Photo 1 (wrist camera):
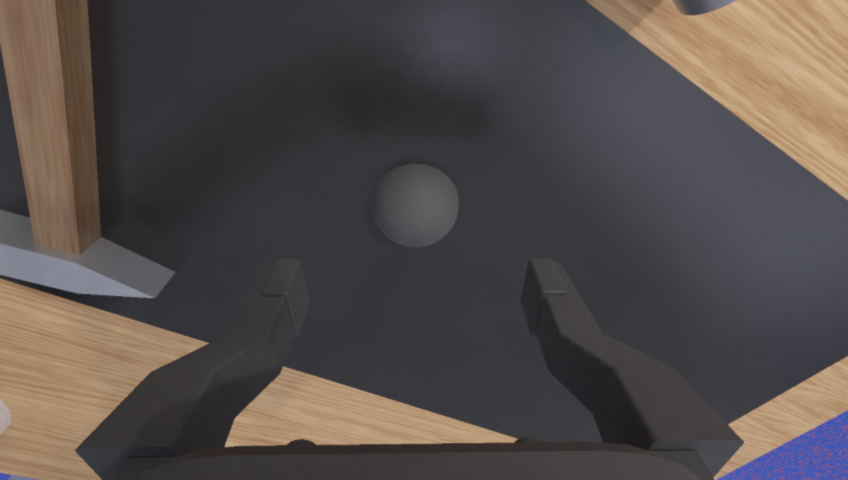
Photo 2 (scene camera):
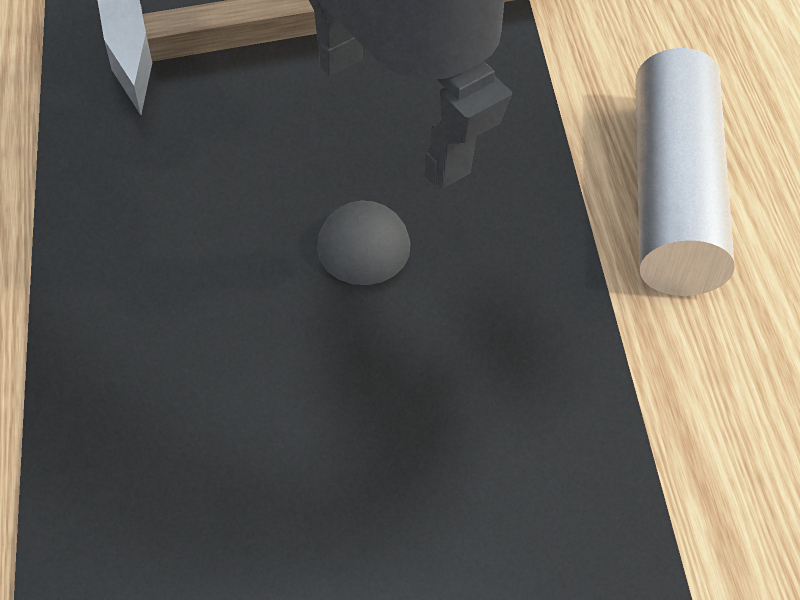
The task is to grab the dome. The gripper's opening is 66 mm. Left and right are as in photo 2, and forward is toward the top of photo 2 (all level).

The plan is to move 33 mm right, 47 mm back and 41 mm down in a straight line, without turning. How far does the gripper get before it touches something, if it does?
All the way
